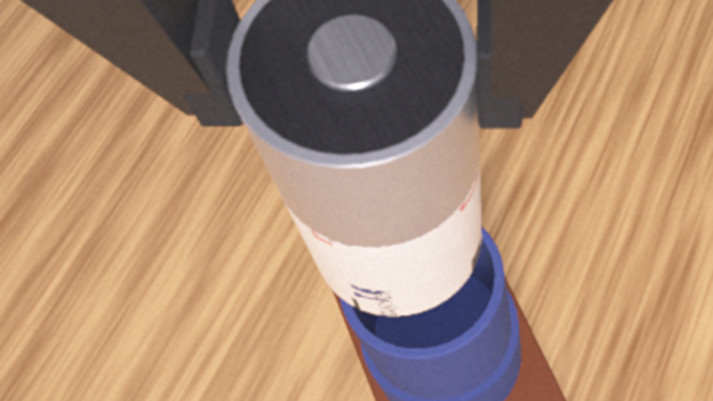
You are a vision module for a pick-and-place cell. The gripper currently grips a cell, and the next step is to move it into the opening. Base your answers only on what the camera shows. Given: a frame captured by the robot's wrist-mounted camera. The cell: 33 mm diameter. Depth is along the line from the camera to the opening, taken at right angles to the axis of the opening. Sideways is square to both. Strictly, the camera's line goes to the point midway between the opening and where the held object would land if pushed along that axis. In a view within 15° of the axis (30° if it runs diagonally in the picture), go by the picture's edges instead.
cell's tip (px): (398, 236)
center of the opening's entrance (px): (421, 278)
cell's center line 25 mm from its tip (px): (383, 179)
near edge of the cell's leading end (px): (425, 310)
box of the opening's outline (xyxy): [348, 212, 494, 348]
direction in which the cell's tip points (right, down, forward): [-0.02, 0.39, 0.92]
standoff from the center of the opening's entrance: 0.0266 m
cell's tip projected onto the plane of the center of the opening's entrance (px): (417, 287)
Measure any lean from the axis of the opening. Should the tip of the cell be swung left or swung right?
It should be swung right.
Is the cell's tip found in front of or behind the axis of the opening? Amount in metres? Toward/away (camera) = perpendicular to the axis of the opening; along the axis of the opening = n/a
in front, 0.0018 m
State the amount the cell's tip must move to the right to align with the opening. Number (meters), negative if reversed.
0.0015
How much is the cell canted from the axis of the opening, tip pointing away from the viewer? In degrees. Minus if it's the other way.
4
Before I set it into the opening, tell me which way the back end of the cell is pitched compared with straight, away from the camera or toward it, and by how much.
Toward the camera by 4°
